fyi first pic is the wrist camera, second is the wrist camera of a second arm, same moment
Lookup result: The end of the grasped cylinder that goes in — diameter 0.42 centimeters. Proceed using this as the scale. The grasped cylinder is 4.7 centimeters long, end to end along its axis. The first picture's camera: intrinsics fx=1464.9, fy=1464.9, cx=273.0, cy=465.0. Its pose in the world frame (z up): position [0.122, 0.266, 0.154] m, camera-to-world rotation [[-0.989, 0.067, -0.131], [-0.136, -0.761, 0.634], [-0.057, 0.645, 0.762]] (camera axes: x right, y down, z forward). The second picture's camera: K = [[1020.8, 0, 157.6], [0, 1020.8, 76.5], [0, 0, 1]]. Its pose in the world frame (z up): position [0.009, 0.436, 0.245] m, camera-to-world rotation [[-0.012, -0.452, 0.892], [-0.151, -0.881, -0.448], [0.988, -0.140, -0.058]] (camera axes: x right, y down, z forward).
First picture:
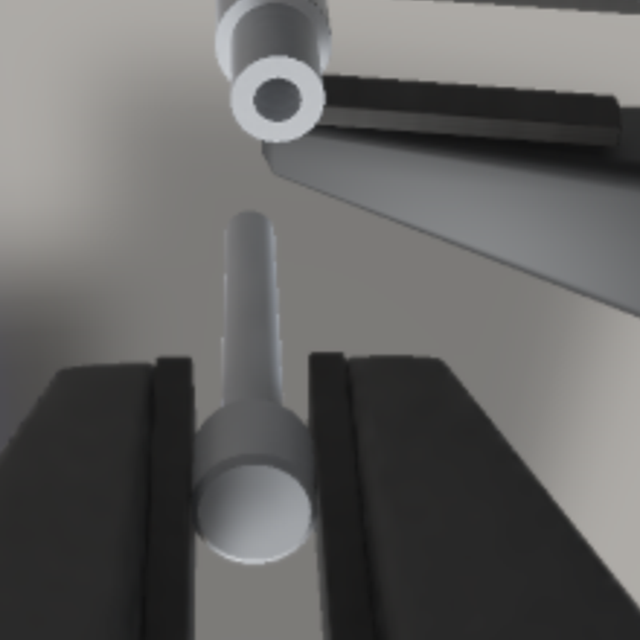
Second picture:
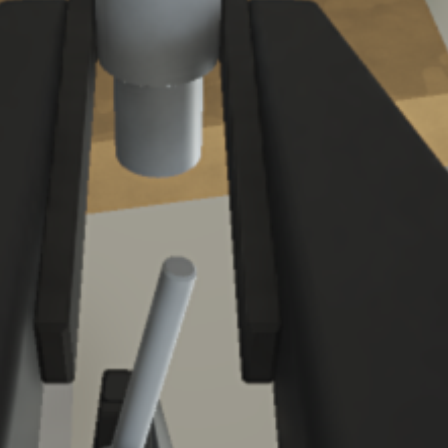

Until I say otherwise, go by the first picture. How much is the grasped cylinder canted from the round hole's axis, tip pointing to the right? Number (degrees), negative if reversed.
0

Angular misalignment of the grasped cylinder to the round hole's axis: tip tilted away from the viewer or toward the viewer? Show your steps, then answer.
Tip at (249, 232)
30 mm back along its center line: (252, 387)
If it were straight, that would be at (257, 456)
The difference has a component of 64.5 px toward the viewer
At about 10.89 px/mm, that's 64.5 / 10.89 = 5.9 mm
Its back end leans asin(5.9 / 30) = 11° that way, so its tip points away from the viewer
Answer: away

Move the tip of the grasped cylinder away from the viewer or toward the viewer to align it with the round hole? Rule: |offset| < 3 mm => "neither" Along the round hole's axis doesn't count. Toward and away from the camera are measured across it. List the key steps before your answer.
The first picture: tip at (249, 232), round hole at (277, 100)
The second picture: tip at (180, 266), round hole at (158, 150)
Let g be the gap along the axis, d the offset away from the first picture's camera, and s the offset to the right in the first picture
s ≈ -3.2 mm
In the first picture it looks 11.0 mm out along the axis: 0.46 g + 0.89 d + 0.02 s = 11.0
In the second picture it looks 13.6 mm out along the axis: 0.79 g + 0.04 d + 0.61 s = 13.6
Solving: g = 19.6 mm, d = 2.3 mm
Answer: neither
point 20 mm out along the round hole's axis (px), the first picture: (285, 209)
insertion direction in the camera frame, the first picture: [-0.03, -0.66, 0.75]
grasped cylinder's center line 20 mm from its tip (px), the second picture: (147, 377)
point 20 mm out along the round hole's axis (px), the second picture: (158, 288)
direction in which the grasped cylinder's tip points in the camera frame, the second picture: [0.20, -0.81, -0.55]
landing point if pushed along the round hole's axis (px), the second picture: (182, 133)
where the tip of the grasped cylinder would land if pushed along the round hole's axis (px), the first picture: (246, 124)

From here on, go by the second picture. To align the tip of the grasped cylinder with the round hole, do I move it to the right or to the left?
left

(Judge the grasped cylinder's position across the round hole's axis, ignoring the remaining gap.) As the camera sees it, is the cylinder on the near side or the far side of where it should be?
the far side

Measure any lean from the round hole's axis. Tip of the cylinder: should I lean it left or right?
Left.
